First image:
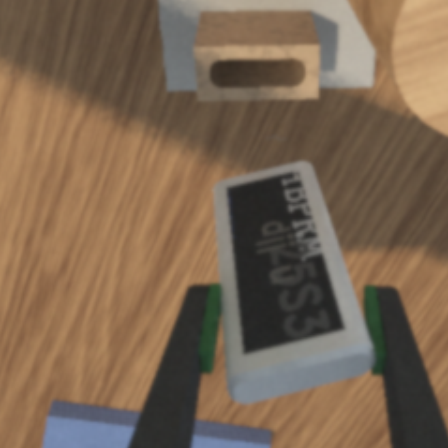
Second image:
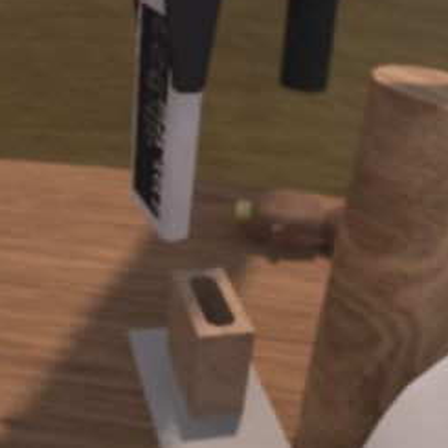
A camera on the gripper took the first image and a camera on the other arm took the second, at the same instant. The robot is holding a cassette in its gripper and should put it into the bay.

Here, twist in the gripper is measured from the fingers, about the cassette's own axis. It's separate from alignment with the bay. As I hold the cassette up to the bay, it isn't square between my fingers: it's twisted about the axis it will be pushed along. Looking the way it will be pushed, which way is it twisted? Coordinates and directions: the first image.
Counterclockwise

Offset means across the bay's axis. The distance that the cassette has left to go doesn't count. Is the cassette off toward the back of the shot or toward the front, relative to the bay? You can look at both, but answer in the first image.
Toward the back

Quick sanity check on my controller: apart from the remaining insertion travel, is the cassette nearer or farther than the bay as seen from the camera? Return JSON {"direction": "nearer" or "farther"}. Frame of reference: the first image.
{"direction": "farther"}

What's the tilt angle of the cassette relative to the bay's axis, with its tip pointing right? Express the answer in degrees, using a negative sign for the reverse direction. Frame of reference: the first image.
-5

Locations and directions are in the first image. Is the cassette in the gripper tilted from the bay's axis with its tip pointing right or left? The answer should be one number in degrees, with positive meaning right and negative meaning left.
-5

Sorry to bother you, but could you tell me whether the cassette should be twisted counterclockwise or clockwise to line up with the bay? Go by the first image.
Clockwise

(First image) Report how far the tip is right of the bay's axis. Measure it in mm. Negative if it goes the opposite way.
0

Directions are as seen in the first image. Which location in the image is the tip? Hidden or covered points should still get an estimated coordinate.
(263, 180)

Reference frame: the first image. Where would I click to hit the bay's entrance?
(257, 73)

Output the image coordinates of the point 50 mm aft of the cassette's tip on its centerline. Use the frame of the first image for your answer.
(290, 316)

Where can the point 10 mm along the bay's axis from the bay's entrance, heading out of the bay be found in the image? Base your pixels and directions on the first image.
(258, 87)

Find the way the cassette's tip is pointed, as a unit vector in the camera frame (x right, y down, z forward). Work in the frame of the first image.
[-0.15, -0.49, 0.86]

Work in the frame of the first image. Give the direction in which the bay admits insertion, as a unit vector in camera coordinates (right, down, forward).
[-0.06, -0.49, 0.87]

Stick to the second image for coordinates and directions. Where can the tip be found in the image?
(158, 217)

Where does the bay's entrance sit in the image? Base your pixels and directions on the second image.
(211, 299)

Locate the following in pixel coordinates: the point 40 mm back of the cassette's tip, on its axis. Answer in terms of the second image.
(167, 85)

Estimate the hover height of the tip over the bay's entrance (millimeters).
30 mm

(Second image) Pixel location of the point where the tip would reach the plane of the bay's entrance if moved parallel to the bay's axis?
(154, 305)

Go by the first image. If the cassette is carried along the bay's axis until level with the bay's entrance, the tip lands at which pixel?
(261, 127)
